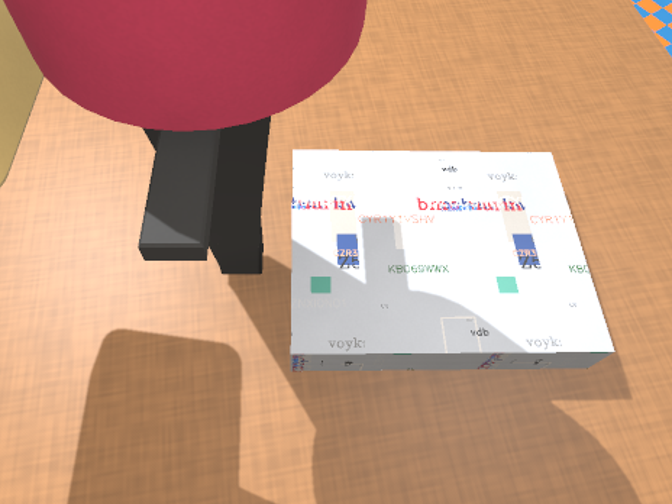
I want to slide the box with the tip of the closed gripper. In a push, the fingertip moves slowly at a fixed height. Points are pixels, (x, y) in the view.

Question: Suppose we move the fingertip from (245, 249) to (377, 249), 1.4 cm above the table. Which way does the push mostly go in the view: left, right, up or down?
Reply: right

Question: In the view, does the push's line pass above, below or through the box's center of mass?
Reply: Through it

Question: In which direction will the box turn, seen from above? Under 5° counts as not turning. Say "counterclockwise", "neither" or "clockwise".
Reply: neither
